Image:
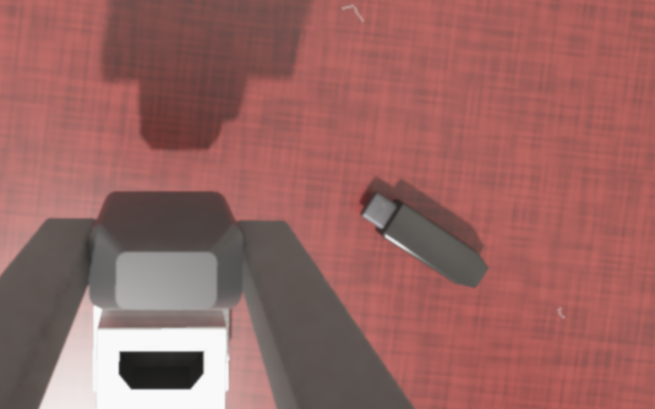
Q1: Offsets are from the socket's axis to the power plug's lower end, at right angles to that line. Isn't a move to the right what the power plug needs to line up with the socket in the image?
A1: No
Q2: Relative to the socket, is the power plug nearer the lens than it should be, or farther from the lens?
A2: Nearer
